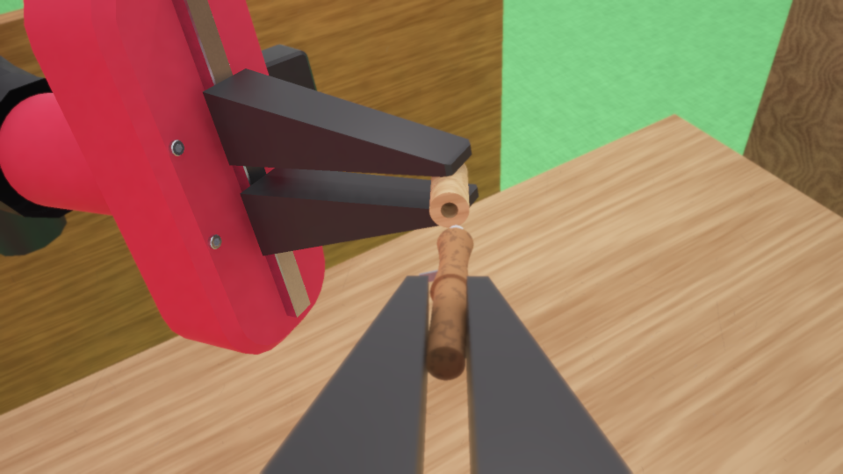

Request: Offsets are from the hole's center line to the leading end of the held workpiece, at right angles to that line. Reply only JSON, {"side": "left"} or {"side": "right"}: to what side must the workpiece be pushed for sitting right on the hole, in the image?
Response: {"side": "left"}
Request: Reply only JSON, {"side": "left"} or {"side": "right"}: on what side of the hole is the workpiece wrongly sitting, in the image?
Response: {"side": "right"}
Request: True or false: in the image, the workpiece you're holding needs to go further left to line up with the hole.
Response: True
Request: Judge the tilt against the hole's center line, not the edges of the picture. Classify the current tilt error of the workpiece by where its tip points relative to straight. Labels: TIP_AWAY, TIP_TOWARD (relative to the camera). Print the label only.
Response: TIP_AWAY
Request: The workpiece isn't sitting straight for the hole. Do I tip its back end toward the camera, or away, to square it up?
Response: Away
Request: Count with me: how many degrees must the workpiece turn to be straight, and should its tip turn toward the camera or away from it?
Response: 6 degrees, toward the camera.
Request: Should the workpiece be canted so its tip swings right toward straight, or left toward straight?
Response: Left
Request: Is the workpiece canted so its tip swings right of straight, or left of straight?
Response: Right
